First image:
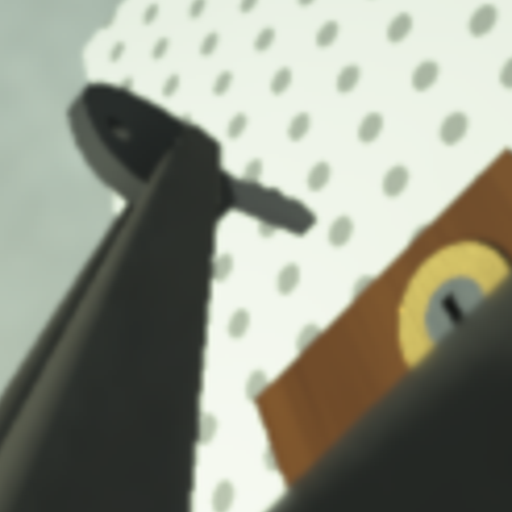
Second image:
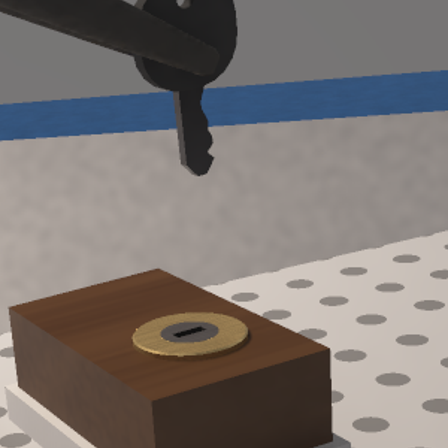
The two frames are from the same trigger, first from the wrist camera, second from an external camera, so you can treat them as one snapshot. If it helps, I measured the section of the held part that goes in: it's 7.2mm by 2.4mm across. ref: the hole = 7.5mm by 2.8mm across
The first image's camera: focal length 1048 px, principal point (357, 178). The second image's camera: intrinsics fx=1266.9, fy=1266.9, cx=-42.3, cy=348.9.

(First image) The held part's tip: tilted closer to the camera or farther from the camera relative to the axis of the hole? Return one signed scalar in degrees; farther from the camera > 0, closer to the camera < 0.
+3
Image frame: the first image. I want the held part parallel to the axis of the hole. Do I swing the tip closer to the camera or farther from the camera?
Closer
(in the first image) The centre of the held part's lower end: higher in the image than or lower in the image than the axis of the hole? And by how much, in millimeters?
Higher, 4 mm
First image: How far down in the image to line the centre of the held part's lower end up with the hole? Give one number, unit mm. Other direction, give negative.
+4
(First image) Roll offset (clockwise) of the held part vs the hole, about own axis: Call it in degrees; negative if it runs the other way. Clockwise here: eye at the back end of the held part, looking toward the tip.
-1
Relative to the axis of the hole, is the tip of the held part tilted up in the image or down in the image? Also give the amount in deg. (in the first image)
Up, 1 degree
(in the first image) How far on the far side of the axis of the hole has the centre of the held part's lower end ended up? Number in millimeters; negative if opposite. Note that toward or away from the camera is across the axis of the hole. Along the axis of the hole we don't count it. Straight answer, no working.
+2
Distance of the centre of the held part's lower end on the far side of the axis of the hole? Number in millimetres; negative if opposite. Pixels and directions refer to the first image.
+2
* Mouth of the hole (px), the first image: (454, 312)
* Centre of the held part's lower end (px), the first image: (311, 221)
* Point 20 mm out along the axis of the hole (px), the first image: (379, 280)
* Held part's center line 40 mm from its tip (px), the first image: (93, 130)
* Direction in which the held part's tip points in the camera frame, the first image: [0.65, 0.31, 0.70]
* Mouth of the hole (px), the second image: (189, 332)
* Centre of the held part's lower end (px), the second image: (199, 174)
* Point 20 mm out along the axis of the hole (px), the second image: (183, 248)
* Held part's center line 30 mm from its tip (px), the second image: (184, 34)
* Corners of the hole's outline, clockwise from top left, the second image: (171, 334), (200, 326), (207, 329), (178, 337)
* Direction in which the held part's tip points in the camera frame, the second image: [0.17, 0.91, 0.38]
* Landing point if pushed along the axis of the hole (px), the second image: (209, 331)
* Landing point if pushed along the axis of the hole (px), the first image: (457, 287)
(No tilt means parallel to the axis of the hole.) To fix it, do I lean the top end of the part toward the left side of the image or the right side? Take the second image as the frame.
Right side
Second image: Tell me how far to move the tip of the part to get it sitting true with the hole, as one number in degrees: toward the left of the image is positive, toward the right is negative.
2°
